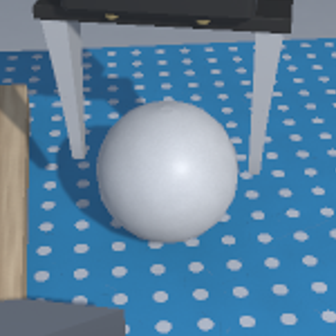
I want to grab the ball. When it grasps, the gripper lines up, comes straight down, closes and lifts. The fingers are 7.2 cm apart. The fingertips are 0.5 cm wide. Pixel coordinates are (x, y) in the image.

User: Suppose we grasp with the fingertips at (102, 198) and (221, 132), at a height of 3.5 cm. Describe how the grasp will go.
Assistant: It's held firmly, and lifts cleanly.
